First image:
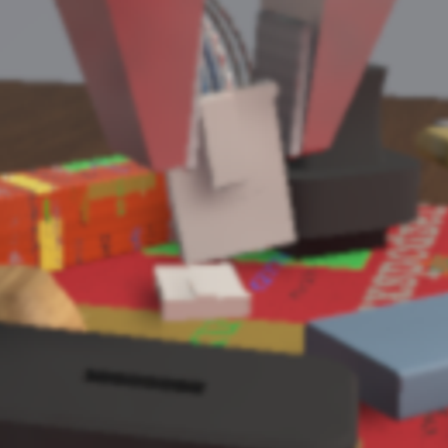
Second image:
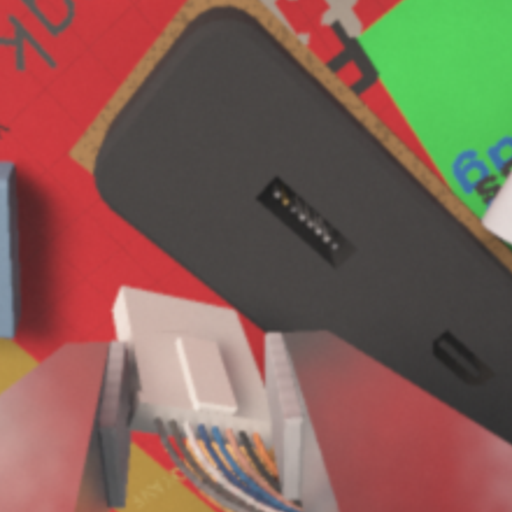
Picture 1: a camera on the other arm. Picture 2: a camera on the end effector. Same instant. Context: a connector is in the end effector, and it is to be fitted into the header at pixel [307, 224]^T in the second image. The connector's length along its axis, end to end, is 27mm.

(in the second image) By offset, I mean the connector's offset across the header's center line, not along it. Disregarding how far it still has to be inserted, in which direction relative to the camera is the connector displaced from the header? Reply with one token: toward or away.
away

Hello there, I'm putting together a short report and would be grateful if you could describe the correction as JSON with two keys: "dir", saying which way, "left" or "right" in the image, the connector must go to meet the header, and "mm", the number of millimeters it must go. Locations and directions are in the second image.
{"dir": "right", "mm": 22.6}

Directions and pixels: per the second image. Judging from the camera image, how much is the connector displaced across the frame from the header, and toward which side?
22.6 mm toward the left

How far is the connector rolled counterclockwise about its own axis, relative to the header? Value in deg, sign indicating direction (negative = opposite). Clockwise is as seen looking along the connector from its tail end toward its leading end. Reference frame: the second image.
20.6

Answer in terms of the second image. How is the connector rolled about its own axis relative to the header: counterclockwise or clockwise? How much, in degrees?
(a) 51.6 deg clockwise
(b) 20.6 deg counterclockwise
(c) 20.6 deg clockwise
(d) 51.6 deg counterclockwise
b

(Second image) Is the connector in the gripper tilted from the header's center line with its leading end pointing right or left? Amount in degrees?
10.3 deg left

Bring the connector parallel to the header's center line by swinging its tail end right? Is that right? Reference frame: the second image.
no

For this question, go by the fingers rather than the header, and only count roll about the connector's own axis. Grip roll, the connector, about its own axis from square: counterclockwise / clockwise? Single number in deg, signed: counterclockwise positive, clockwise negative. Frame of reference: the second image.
-23.4

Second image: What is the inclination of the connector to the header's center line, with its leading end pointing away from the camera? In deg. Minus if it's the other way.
-9.2

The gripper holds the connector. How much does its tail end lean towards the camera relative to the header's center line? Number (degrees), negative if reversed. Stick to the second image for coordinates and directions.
-9.2

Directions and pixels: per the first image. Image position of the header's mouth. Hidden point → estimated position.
(143, 381)

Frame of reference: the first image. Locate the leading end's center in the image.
(238, 251)

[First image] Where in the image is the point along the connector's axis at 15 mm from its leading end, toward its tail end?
(223, 165)

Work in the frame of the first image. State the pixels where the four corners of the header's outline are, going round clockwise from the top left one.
(85, 368), (207, 382), (203, 395), (78, 381)

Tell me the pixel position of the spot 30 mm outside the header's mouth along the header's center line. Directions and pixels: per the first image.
(153, 197)

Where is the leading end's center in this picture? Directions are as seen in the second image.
(174, 309)

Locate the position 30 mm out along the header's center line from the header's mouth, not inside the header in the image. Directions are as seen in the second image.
(330, 306)

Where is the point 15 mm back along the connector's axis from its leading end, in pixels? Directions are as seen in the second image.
(191, 369)

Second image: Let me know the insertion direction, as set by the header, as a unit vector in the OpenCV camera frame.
[0.03, -0.56, 0.83]

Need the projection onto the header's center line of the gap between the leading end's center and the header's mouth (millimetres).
17.0

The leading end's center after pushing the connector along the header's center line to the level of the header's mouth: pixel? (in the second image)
(178, 263)

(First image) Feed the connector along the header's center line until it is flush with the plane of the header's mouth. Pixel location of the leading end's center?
(230, 344)
